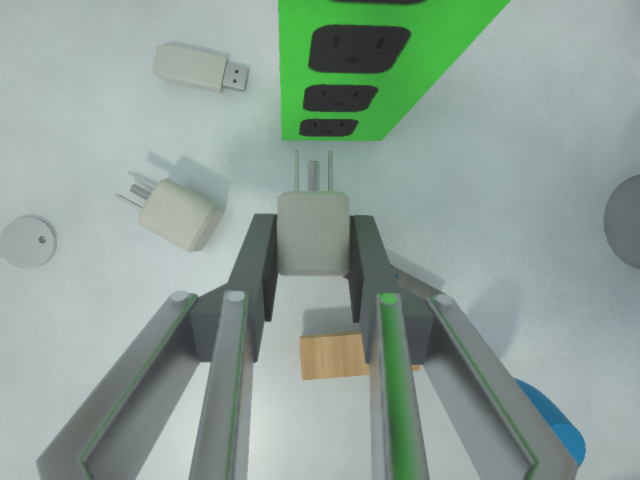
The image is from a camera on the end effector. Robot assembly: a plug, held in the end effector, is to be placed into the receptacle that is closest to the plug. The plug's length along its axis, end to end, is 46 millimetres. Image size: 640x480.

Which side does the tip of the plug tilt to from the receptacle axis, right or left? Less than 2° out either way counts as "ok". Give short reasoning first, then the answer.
Tip at (313, 157)
30 mm back along its center line: (313, 233)
If it were straight, that would be at (315, 234)
The difference has a component of 1.3 px left
At about 2.59 px/mm, that's 1.3 / 2.59 = 0.5 mm
Its rear end leans asin(0.5 / 30) = 1° that way, so its tip points right
Answer: ok
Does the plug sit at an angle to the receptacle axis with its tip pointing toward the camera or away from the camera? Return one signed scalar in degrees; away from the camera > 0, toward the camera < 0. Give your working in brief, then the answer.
If it were straight, the plug would be seen about 78° from end-on
It's seen about 72° from end-on
Its rear end leans 78 - 72 = 6° toward the camera, so its tip points away from the camera
Answer: +6
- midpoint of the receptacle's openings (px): (338, 99)
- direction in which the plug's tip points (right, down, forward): [0.00, -0.99, 0.10]
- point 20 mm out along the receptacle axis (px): (339, 149)
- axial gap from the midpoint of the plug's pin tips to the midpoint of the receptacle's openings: 23.6 mm
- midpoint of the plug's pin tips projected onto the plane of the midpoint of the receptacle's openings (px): (312, 97)
